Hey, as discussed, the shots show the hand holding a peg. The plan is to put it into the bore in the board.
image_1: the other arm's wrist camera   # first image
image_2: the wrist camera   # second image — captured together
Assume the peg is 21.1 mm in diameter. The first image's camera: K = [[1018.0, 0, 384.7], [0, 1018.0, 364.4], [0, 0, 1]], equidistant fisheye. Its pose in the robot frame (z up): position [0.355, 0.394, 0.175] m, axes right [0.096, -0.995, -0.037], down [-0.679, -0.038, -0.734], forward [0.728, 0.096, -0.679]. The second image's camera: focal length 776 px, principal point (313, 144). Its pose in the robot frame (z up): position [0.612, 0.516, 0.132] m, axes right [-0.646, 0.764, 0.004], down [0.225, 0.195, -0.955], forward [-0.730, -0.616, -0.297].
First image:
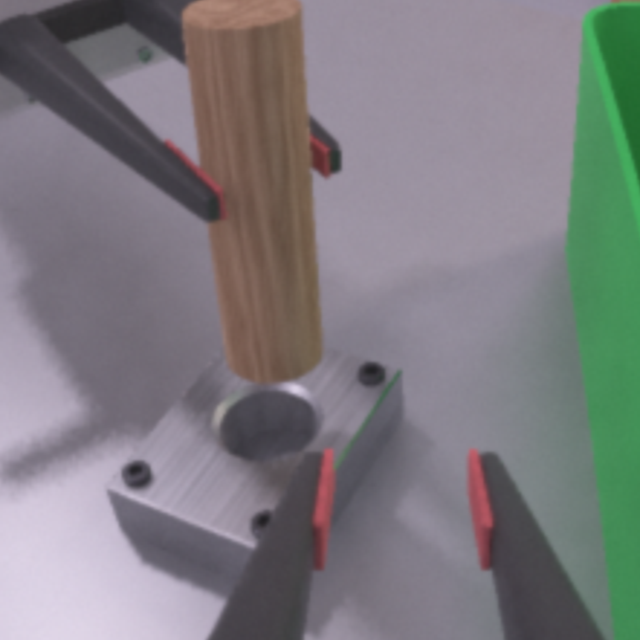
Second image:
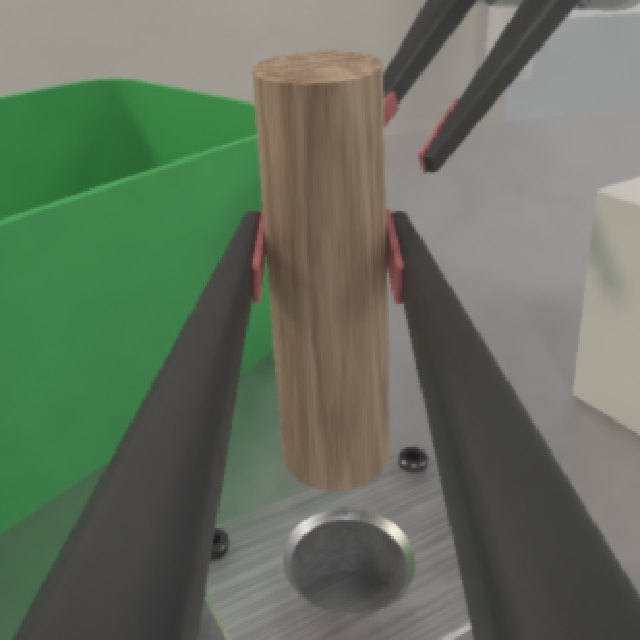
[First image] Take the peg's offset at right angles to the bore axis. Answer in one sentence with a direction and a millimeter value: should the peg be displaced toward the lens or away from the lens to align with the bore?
It should be displaced 2.5 mm away from the lens.
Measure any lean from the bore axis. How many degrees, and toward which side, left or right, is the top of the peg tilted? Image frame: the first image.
2 degrees, right
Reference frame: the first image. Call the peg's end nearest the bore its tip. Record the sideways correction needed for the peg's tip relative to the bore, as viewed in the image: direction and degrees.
Right, 2°
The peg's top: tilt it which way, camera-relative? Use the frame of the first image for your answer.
Toward the camera.
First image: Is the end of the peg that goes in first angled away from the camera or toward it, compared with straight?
toward
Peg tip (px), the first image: (274, 352)
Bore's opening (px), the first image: (267, 420)
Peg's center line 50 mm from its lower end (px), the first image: (253, 141)
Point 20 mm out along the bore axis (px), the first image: (256, 356)
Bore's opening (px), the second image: (348, 557)
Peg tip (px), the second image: (336, 449)
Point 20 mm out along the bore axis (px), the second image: (350, 473)
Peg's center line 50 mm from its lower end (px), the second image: (324, 215)
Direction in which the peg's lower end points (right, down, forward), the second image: [0.05, 0.94, 0.34]
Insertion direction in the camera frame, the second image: [0.00, 0.95, 0.30]
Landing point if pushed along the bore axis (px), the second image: (335, 542)
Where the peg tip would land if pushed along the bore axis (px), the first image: (285, 425)
